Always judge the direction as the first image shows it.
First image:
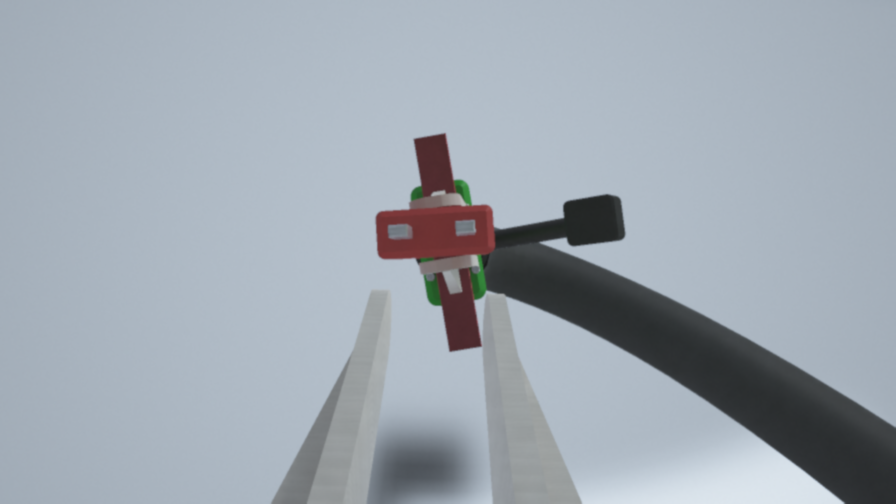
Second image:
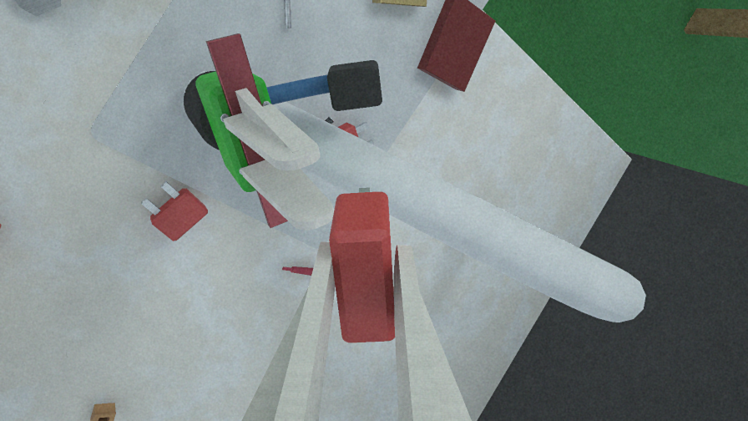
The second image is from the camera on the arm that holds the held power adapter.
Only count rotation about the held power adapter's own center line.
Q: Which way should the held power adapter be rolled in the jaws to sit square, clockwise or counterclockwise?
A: counterclockwise

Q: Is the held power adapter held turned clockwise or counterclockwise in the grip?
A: clockwise
